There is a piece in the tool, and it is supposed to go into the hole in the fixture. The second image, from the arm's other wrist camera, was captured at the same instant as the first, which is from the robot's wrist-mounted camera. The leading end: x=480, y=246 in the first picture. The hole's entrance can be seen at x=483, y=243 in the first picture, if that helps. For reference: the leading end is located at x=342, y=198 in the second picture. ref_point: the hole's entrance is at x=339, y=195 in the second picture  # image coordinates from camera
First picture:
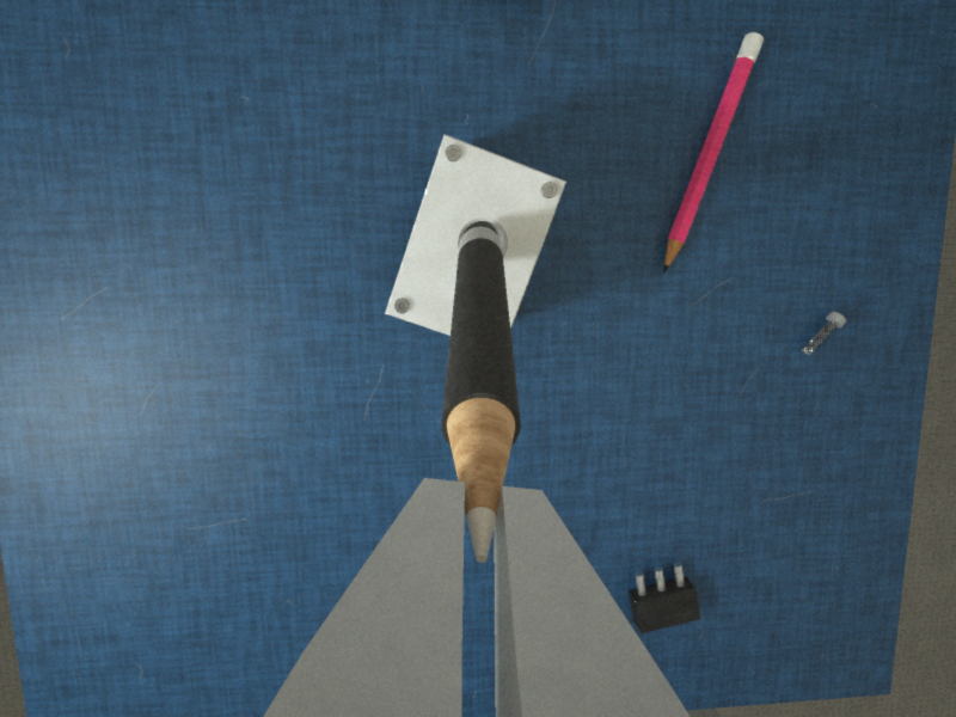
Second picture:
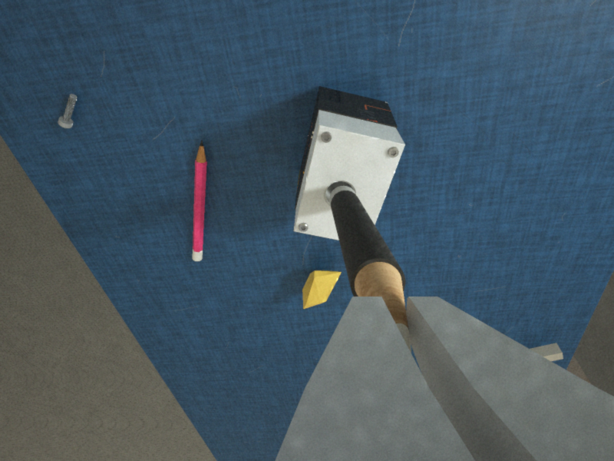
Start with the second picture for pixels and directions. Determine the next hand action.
Tilt the piece's back end 3.6° left and 15.5° away from the camera, pivoting on its leading end. Move the piece 1.5 mm left and 0.9 mm away from the camera. Then guide it straight in.
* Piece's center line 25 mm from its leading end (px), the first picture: x=480, y=269
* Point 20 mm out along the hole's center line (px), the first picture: x=486, y=245
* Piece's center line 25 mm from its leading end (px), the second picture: x=347, y=209
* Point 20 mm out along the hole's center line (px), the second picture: x=341, y=211
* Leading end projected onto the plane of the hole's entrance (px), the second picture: x=342, y=193
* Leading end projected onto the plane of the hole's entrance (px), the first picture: x=479, y=245
